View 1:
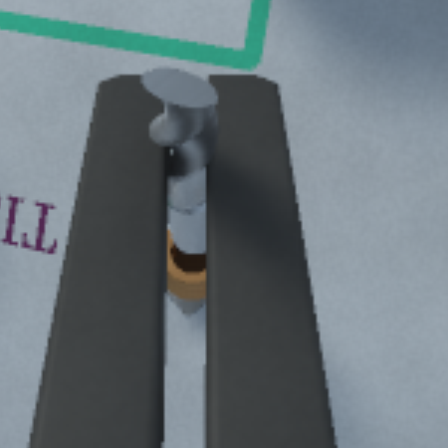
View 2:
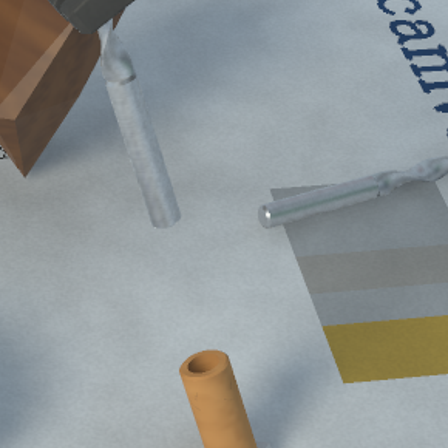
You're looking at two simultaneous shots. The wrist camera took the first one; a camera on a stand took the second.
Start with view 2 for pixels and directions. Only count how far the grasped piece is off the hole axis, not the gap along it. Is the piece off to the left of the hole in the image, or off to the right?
It's off to the right.
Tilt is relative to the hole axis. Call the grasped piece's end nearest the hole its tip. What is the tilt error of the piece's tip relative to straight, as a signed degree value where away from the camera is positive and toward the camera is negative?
+2°
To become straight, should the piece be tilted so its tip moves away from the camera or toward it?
It should be tilted so its tip moves toward the camera.
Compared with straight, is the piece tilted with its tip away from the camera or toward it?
It's tilted with its tip away from the camera.
